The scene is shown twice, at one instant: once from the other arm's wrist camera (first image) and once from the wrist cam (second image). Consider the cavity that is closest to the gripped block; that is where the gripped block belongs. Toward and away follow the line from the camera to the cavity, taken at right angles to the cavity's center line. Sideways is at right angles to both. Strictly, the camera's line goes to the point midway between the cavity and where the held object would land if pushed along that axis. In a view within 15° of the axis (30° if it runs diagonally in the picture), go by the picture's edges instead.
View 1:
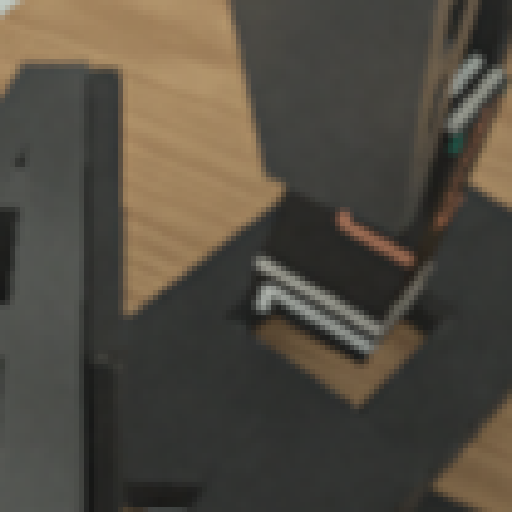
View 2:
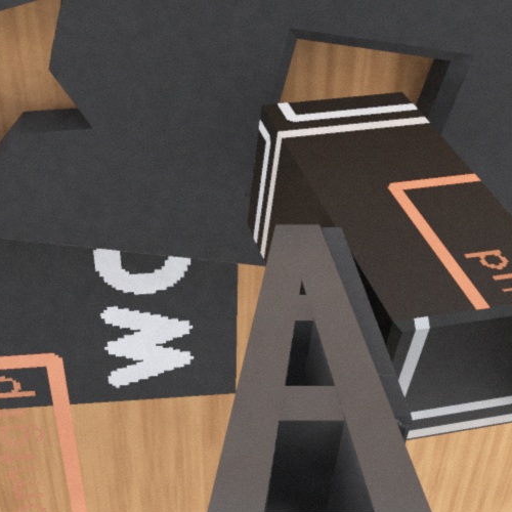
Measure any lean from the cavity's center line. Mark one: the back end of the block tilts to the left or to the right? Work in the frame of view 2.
right
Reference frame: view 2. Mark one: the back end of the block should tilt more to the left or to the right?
left
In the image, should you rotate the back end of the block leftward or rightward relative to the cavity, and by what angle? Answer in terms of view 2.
Leftward, 5°
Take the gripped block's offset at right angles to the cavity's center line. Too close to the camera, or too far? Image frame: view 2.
Too close.
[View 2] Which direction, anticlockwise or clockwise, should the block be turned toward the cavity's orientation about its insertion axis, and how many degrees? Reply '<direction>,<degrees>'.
clockwise,9
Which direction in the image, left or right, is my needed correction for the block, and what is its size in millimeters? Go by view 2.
Right, 5.5 mm
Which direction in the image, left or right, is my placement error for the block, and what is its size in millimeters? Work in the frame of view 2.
Left, 5.5 mm
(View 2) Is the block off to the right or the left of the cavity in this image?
The left
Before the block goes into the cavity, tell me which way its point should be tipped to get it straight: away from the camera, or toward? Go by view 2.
Away
